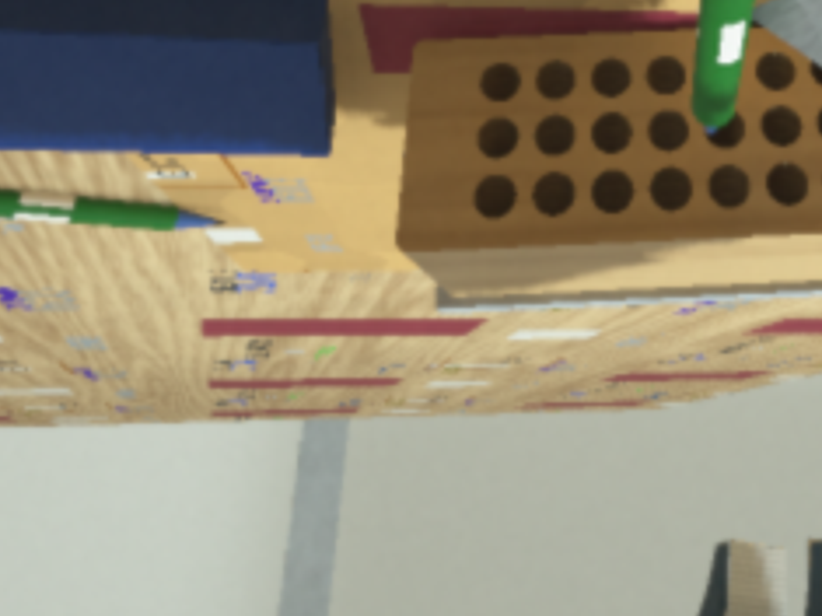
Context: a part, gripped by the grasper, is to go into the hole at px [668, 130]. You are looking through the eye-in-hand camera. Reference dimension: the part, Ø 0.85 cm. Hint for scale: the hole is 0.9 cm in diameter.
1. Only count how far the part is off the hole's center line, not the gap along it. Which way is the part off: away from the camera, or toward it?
toward

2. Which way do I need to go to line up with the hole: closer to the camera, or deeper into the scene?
Deeper into the scene.

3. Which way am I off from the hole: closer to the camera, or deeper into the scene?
Closer to the camera.

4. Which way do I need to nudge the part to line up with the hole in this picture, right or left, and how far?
Left, 8.6 mm

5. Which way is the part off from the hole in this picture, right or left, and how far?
Right, 8.6 mm

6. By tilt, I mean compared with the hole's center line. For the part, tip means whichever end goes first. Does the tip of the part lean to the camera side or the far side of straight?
It leans to the camera side, by 1.5°.

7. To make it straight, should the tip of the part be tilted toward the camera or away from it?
The tip should be tilted 1.5° away from the camera.
